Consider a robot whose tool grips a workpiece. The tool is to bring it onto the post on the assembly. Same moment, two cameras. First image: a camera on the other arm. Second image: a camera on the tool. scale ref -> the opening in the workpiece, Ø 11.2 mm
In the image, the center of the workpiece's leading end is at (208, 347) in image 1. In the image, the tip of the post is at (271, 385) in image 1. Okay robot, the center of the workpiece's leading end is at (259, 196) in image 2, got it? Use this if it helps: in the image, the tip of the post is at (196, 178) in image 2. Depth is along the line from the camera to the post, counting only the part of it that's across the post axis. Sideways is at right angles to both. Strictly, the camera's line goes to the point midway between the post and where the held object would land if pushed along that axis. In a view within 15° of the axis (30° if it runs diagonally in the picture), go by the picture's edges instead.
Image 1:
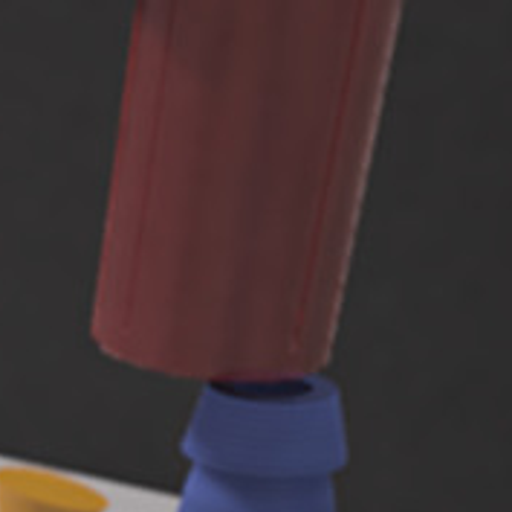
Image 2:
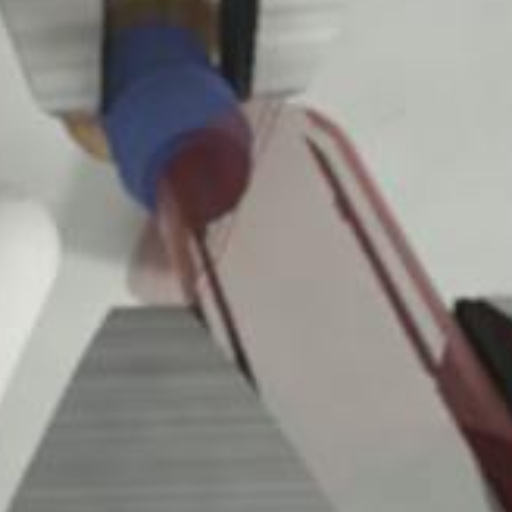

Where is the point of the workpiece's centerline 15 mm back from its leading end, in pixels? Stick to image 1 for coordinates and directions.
(248, 109)

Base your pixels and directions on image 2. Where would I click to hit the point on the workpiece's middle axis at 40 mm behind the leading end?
(382, 479)

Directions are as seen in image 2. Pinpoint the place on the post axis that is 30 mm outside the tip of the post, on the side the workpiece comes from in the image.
(292, 382)

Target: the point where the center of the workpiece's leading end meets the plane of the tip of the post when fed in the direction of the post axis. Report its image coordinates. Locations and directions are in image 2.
(252, 182)

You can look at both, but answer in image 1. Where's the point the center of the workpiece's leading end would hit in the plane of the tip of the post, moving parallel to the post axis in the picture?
(204, 383)

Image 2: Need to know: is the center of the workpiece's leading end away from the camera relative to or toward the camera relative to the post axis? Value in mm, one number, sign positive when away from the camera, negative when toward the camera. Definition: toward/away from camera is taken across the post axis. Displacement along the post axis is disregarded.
3

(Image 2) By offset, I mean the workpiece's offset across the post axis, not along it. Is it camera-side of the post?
No.

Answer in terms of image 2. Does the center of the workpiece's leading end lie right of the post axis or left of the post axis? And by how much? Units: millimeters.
Right, 4 mm

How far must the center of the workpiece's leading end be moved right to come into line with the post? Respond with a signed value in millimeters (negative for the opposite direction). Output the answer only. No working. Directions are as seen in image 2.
-4

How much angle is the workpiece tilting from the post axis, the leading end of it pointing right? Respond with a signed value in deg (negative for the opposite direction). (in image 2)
2

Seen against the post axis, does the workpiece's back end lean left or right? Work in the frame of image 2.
Left

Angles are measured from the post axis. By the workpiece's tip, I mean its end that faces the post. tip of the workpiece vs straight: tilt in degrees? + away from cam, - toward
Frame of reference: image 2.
+3°

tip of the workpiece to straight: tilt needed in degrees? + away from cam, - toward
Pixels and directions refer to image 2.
-3°

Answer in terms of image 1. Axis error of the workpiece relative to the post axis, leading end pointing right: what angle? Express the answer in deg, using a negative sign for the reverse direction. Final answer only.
-4

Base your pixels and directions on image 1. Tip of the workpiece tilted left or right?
Left
